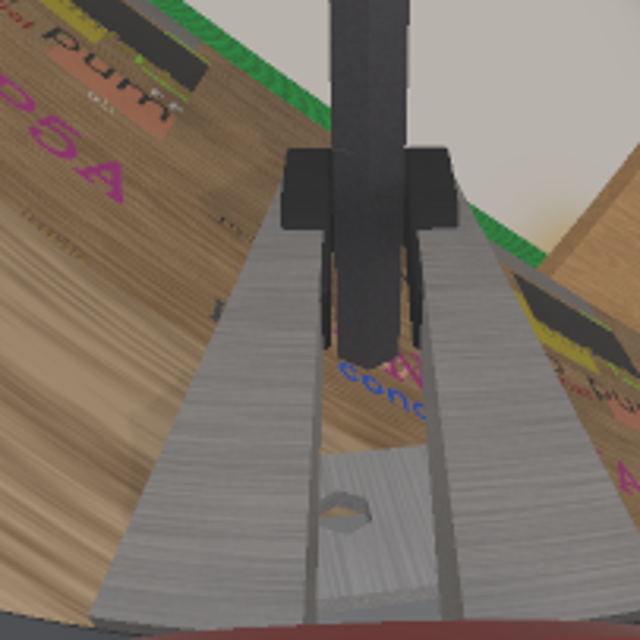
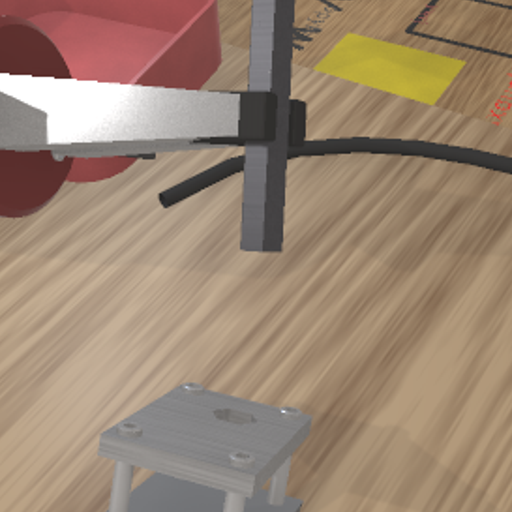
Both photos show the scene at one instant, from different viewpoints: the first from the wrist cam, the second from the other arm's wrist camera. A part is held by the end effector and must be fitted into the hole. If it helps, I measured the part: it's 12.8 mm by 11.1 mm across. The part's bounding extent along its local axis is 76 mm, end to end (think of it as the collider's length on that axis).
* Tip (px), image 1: (367, 345)
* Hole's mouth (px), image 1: (342, 512)
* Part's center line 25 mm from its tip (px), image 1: (368, 245)
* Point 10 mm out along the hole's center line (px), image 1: (344, 483)
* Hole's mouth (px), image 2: (234, 416)
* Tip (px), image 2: (260, 250)
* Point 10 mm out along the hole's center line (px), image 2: (240, 382)
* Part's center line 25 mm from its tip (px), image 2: (265, 158)
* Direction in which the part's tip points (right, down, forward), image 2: [-0.05, 1.00, 0.08]
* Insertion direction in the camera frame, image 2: [-0.16, 0.97, 0.19]
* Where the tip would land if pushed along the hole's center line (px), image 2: (233, 420)
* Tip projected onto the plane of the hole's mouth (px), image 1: (357, 507)
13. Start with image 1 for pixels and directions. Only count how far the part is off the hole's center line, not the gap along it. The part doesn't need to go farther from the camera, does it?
No, it doesn't.
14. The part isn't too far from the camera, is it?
Yes, it is.
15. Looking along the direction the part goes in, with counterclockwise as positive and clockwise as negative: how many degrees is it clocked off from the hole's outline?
-10°
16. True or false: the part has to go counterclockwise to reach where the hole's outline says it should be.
True.
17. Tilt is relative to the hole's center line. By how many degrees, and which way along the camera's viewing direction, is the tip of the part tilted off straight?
8° away from the camera
